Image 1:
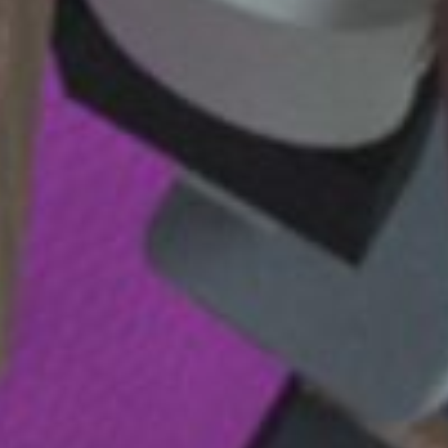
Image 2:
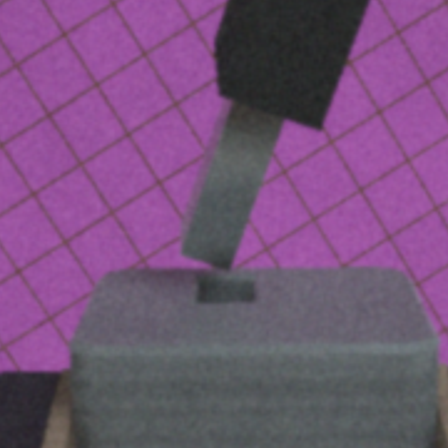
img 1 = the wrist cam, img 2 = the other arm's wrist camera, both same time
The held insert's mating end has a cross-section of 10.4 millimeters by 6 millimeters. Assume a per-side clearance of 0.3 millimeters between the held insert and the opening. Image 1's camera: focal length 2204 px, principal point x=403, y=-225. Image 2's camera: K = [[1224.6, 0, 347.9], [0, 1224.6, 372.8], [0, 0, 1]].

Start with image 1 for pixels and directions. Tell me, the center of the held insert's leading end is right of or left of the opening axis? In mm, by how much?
left, 4 mm
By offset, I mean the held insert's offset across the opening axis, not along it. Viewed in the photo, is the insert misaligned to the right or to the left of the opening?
Left
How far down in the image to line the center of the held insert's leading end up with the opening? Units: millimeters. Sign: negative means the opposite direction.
0
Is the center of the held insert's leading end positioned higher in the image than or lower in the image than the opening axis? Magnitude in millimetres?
0 mm
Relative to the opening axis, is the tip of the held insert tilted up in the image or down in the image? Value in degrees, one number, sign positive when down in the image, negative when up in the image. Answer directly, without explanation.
+14.0
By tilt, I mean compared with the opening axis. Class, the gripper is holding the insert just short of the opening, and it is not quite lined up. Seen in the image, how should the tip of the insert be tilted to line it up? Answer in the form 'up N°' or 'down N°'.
up 14.0°
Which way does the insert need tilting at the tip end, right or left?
Right
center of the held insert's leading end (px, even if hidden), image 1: x=242, y=180
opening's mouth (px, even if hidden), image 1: x=297, y=177
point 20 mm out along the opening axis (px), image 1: x=241, y=183
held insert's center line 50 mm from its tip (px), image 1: x=243, y=26
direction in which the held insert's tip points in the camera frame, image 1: [-0.07, 0.39, 0.92]
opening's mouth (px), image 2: x=225, y=288
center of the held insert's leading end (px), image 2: x=204, y=248
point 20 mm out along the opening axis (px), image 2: x=221, y=110
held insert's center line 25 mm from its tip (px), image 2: x=277, y=40
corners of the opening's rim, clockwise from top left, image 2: x=198, y=276, x=254, y=276, x=254, y=301, x=194, y=302
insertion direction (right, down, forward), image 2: [-0.01, 0.94, 0.33]
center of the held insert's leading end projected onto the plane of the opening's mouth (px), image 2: x=205, y=280
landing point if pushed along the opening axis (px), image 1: x=253, y=179
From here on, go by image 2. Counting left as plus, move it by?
-2 mm
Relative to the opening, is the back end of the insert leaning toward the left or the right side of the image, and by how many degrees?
Toward the right side, 19.8 degrees
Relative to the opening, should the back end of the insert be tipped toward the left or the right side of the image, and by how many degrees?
Toward the left side, 19.8 degrees
